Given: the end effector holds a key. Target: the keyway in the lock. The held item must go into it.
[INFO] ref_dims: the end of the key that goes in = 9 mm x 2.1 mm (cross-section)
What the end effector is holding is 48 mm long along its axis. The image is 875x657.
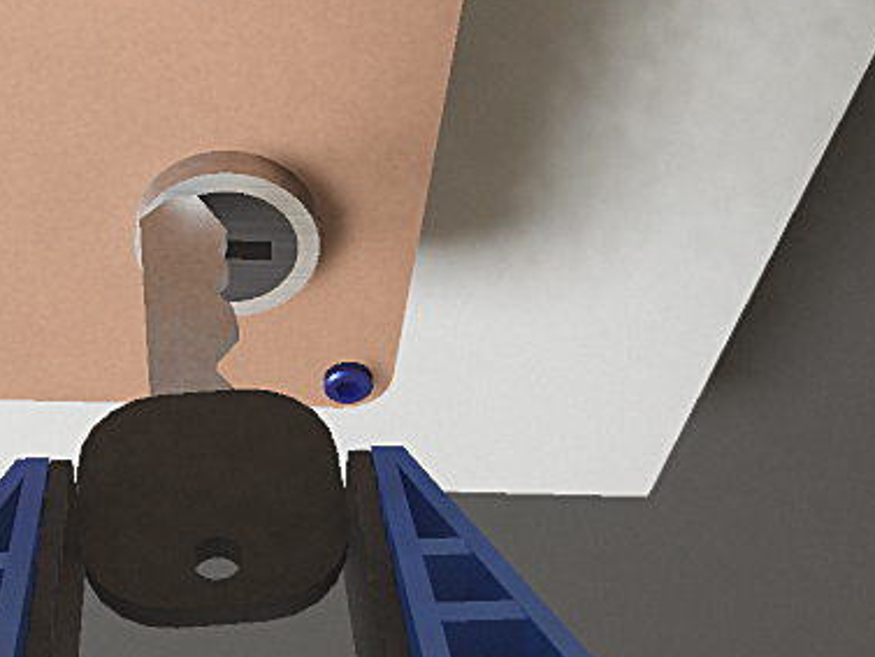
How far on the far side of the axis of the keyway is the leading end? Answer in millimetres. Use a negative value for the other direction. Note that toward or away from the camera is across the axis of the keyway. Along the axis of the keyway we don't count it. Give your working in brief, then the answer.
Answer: Leading end at [183, 204], keyway at [226, 249]
Gap along the axis ≈ 0.3 mm
Pushed straight in, it lands at [183, 202]
Its miss has a component of 44.3 px toward the camera
Scale that way ≈ 7.69 px/mm
Offset = 44.3 / 7.69 = 5.8 mm
Answer: -5.8
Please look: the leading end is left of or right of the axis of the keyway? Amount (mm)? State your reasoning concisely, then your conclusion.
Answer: Leading end at [183, 204], keyway at [226, 249]
Gap along the axis ≈ 0.3 mm
Pushed straight in, it lands at [183, 202]
Its miss has a component of 45.5 px left
Scale that way ≈ 9.74 px/mm
Offset = 45.5 / 9.74 = 4.7 mm
Answer: 4.7 mm left
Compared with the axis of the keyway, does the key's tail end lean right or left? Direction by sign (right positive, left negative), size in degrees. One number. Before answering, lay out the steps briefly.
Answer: Leading end at [183, 204]
30 mm back along its center line: [204, 434]
If it were straight, that would be at [167, 435]
The difference has a component of 37.2 px right
At about 11.65 px/mm, that's 37.2 / 11.65 = 3.2 mm
Its tail end leans asin(3.2 / 30) = 6° that way, so its leading end points left
Answer: 6
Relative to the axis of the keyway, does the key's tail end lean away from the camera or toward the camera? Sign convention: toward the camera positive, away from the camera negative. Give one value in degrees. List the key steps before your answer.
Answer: If it were straight, the key would be seen about 39° from end-on
It's seen about 39° from end-on
Its tail end leans 39 - 39 = 0°
Answer: 0
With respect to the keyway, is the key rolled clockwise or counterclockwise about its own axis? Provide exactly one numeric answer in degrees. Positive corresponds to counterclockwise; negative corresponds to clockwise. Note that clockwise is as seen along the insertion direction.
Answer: 1
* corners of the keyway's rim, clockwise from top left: [181, 239], [272, 241], [271, 259], [182, 257]
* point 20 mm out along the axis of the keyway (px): [221, 393]
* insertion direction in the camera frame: [0.03, -0.83, 0.56]
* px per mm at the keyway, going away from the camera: 7.4
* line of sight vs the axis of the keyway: 41°
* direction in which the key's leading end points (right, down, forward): [-0.08, -0.82, 0.56]
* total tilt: 6°
